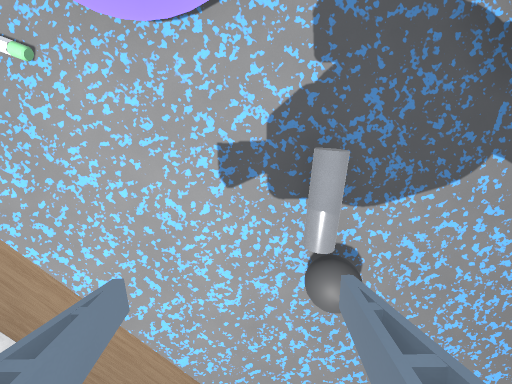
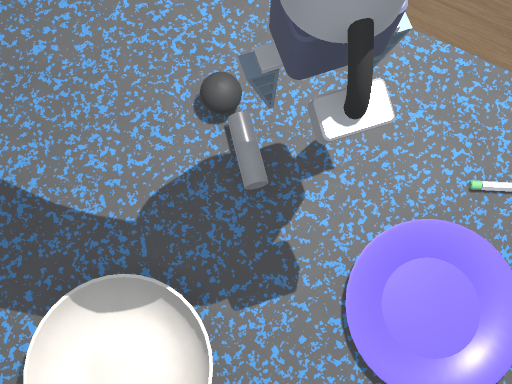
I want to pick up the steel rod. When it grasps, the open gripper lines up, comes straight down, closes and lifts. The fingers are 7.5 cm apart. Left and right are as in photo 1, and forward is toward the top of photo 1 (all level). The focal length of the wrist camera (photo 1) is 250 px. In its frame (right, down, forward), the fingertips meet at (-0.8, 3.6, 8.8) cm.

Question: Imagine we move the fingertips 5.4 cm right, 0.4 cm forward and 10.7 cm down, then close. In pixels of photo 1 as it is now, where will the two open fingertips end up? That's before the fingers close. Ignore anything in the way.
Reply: (267, 198) and (366, 195)

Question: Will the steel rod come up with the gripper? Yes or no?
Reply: Yes

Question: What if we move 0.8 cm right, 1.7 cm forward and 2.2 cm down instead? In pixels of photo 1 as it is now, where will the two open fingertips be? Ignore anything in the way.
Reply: (166, 226) and (346, 222)

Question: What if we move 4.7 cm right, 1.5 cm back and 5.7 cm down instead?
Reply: (258, 254) and (386, 251)
